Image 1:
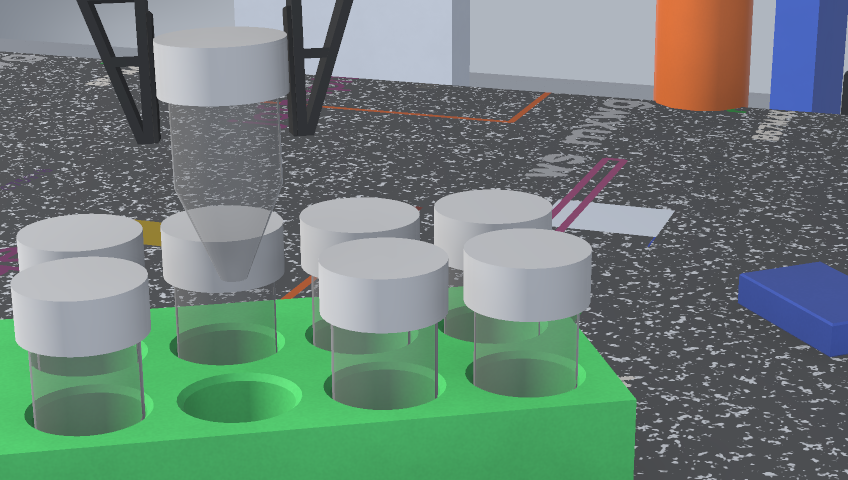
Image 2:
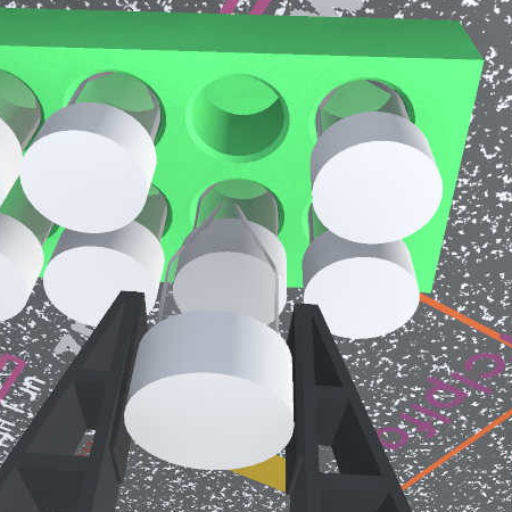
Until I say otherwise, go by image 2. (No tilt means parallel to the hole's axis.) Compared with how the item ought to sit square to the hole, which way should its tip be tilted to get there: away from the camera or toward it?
Away from the camera
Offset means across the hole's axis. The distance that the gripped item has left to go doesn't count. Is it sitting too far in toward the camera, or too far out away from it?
Too far out away from it
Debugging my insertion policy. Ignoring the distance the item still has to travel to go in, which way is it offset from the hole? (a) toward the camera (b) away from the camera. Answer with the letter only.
b
